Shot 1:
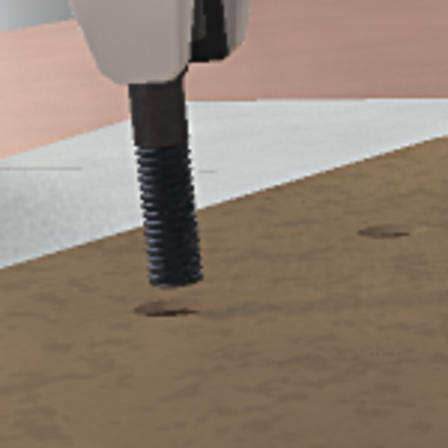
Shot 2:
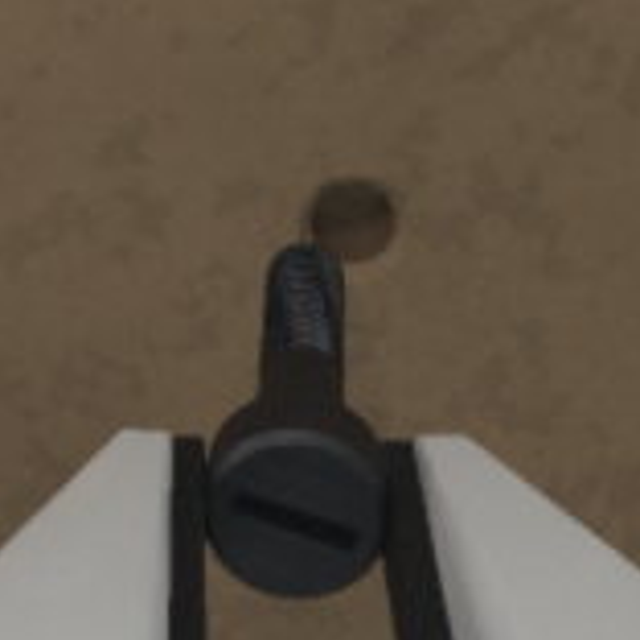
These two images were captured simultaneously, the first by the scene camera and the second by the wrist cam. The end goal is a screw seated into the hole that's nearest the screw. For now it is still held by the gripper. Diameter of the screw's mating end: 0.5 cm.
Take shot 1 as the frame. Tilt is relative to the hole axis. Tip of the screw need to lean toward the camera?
Yes
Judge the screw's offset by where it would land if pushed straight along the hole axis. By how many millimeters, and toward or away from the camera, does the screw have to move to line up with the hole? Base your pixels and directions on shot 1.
3.6 mm away from the camera.
